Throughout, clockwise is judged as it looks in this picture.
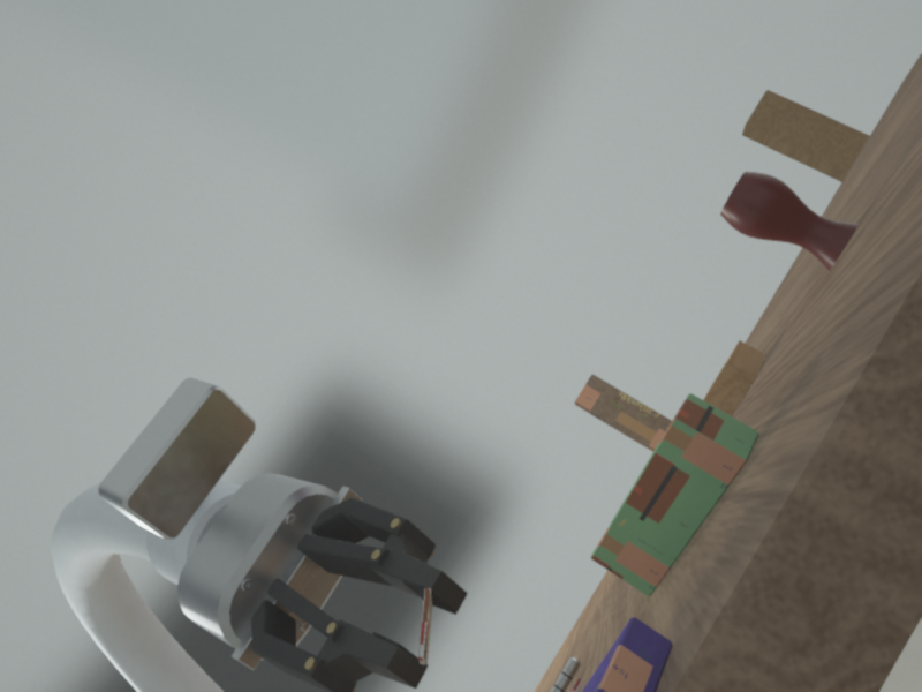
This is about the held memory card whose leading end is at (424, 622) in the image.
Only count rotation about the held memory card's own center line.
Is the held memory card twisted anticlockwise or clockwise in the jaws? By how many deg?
anticlockwise, 25°

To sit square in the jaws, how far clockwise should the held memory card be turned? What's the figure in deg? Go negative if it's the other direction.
25

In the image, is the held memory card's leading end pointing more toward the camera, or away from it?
toward
